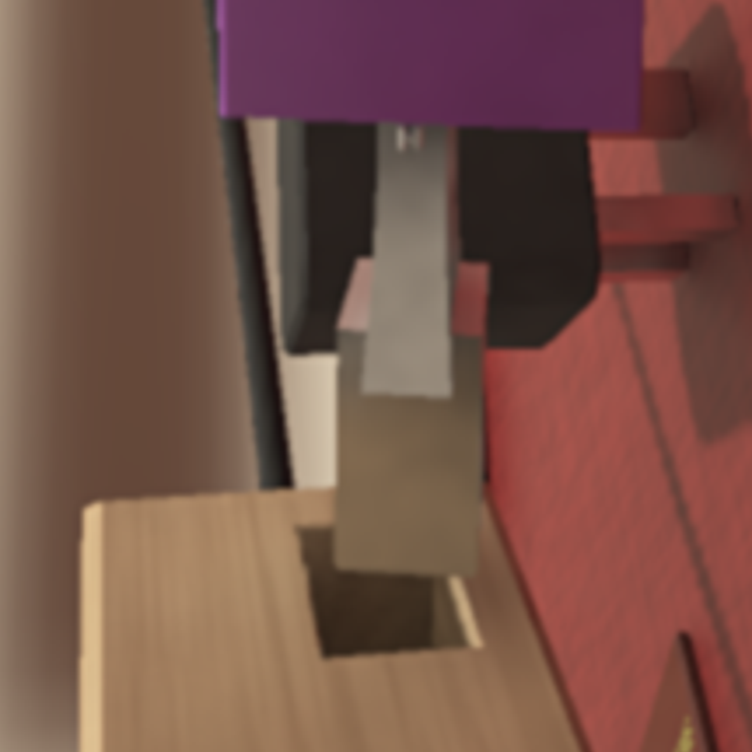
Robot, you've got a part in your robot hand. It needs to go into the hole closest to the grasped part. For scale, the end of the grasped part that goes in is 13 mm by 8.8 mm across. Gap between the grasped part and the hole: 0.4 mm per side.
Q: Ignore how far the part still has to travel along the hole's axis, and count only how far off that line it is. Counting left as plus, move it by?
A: 1.8 mm

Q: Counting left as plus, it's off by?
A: -1.8 mm

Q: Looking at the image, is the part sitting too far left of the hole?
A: No

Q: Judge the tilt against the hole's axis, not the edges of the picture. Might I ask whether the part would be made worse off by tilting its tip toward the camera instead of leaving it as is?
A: Yes

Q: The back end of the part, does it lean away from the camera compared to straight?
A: Yes

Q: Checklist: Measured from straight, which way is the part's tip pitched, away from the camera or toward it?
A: The tip is pitched 6° toward the camera.

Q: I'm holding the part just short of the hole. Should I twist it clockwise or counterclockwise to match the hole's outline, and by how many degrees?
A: Counterclockwise, 14 degrees.
